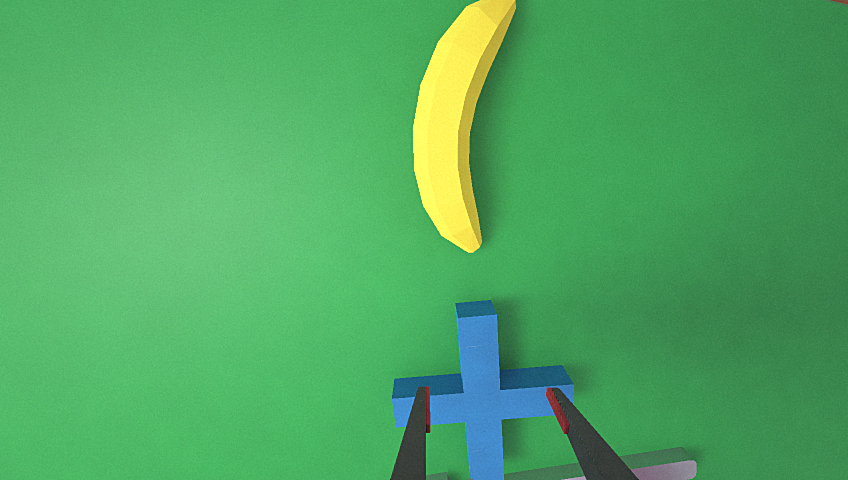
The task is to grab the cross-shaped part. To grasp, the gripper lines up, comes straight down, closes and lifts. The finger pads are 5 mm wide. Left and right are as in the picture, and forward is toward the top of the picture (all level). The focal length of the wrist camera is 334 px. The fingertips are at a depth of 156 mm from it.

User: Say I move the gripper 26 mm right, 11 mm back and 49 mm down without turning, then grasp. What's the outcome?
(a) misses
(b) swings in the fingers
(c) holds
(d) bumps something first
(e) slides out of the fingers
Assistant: d

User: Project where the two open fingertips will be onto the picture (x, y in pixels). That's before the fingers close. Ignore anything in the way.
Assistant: (470, 347) and (558, 348)

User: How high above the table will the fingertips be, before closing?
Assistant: 3 mm
